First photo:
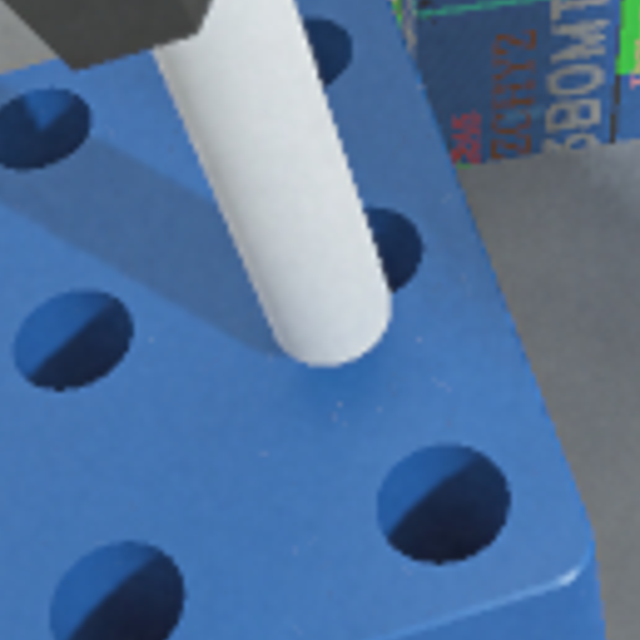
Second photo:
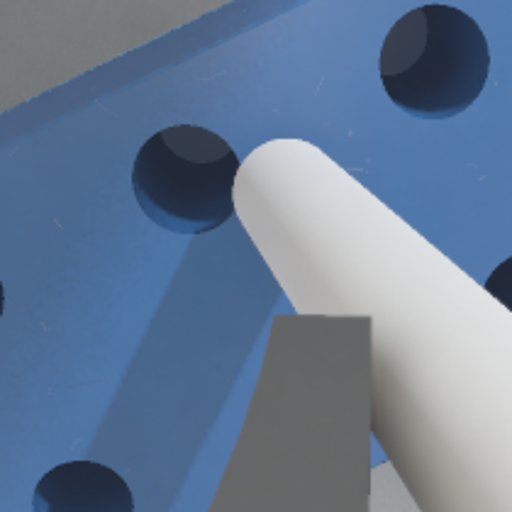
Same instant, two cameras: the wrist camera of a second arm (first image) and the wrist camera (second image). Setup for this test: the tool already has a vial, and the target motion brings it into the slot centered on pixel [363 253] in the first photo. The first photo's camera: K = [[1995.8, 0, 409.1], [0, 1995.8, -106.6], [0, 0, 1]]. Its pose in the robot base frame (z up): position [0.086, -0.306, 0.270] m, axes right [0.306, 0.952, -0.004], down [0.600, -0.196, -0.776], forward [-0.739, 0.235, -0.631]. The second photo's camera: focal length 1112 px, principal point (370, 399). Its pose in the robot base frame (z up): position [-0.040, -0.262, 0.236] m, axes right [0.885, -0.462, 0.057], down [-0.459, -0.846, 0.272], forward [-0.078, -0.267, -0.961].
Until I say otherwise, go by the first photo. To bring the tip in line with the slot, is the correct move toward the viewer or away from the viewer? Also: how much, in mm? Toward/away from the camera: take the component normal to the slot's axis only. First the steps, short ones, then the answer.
Tip at (332, 314), slot at (363, 253)
Gap along the axis ≈ 4.6 mm
Pushed straight in, it lands at (338, 340)
Its miss has a component of 77.7 px toward the viewer
Scale that way ≈ 7.15 px/mm
Offset = 77.7 / 7.15 = 10.9 mm
Answer: 10.9 mm away
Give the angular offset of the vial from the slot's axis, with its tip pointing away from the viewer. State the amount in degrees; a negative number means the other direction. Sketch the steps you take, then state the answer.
If it were straight, the vial would be seen about 38° from end-on
It's seen about 31° from end-on
Its rear end leans 38 - 31 = 7° toward the viewer, so its tip points away from the viewer
Answer: 7
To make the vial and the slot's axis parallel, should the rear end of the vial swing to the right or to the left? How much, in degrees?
3° right
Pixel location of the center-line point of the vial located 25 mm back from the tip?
(285, 190)
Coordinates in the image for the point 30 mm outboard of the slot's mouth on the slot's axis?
(322, 71)
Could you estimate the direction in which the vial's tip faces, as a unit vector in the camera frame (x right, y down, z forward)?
[0.16, 0.65, 0.75]
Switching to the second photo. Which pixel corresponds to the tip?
(285, 191)
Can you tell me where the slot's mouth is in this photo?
(187, 180)
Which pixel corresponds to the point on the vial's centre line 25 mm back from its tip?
(329, 243)
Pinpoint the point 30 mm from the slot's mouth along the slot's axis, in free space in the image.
(175, 240)
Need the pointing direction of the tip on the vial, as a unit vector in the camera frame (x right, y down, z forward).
[-0.25, -0.38, 0.89]
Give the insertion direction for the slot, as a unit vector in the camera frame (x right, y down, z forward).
[-0.11, -0.38, 0.92]
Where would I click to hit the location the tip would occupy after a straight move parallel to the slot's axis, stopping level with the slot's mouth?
(283, 183)
